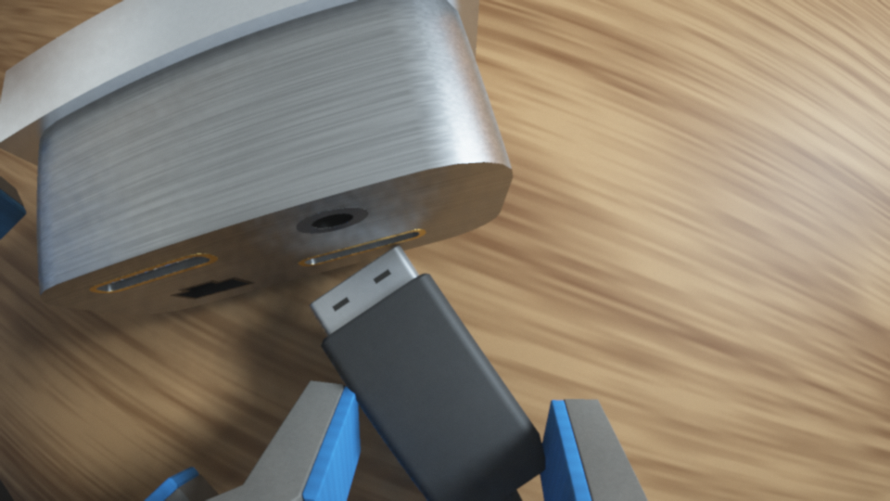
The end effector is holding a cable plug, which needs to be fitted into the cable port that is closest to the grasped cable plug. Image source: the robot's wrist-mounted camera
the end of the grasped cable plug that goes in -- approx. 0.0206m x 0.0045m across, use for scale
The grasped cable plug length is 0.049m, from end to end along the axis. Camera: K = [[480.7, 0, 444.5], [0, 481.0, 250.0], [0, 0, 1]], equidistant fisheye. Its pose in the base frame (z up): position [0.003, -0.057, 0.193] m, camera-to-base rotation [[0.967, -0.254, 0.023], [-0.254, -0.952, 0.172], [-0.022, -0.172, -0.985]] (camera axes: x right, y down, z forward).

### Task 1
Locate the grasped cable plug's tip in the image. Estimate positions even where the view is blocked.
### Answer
(354, 276)

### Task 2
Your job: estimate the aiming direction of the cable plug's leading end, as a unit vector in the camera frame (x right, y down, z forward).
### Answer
[-0.56, -0.82, 0.14]

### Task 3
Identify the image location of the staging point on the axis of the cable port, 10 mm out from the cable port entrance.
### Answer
(374, 303)

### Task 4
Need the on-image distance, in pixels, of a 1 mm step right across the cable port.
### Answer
5.7

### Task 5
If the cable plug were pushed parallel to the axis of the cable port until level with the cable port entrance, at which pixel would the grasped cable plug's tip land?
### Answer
(349, 258)

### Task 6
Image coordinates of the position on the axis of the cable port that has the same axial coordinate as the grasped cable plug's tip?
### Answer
(366, 267)

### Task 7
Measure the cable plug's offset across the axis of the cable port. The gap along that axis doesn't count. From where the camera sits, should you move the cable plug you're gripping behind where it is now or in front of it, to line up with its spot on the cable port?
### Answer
In front

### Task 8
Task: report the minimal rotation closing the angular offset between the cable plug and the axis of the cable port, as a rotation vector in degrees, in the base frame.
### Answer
[-1, 0, -19]

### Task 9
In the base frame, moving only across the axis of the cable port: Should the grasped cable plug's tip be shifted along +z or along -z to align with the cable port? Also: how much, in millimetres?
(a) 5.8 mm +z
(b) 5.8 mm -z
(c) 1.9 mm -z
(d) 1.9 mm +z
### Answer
a

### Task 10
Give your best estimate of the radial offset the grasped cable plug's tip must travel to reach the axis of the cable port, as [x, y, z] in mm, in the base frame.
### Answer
[3.5, 0.0, 5.8]

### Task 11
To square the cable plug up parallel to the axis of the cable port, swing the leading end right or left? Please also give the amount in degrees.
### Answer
19° right

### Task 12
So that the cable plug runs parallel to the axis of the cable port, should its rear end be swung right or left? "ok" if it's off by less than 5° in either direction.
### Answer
left

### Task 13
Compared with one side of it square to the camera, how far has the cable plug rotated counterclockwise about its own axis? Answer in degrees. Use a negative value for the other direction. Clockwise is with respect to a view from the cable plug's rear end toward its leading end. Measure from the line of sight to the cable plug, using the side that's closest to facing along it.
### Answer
6
